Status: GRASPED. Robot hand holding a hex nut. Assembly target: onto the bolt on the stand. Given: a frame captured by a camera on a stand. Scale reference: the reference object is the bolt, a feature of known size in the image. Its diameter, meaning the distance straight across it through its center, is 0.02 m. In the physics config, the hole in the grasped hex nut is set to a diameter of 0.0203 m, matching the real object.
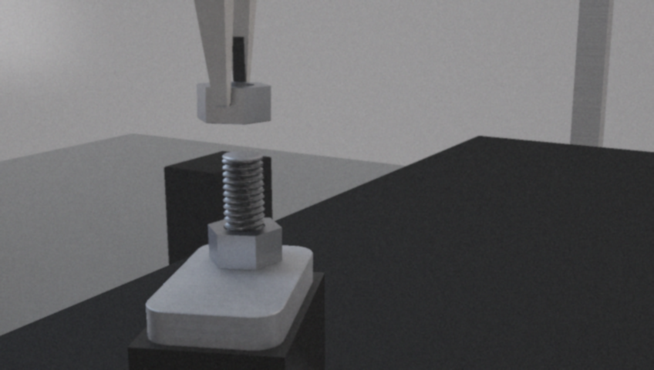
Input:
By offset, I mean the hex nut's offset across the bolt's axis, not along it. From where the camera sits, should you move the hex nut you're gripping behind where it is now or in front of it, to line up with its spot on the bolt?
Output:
In front

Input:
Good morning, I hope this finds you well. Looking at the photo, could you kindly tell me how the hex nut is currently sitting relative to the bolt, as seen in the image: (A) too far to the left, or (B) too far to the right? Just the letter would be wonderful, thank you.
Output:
A

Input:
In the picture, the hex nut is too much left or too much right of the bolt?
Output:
Too much left

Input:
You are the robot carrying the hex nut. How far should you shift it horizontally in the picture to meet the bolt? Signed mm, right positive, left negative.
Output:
+3.7 mm
